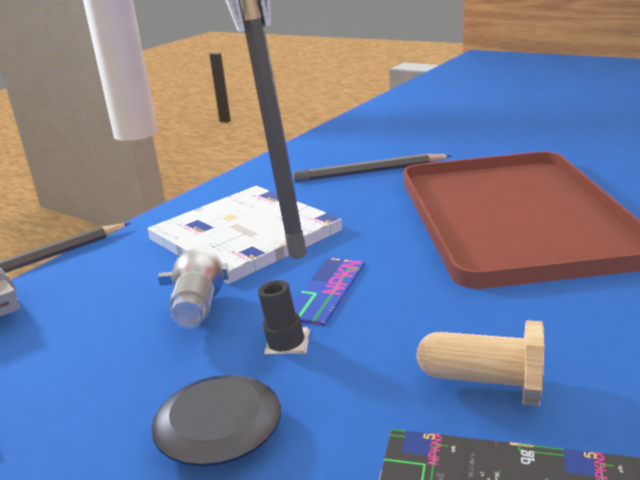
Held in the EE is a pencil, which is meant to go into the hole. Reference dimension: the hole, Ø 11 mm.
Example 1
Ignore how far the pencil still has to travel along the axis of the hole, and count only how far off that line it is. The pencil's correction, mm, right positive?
-18 mm

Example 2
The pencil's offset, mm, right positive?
18 mm

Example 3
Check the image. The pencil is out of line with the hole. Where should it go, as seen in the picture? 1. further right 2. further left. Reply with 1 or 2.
2

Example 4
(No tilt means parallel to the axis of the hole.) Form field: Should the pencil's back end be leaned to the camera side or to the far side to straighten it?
The back end should be leaned 1.7° to the camera side.

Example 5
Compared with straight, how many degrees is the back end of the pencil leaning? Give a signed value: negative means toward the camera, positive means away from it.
+1.7°
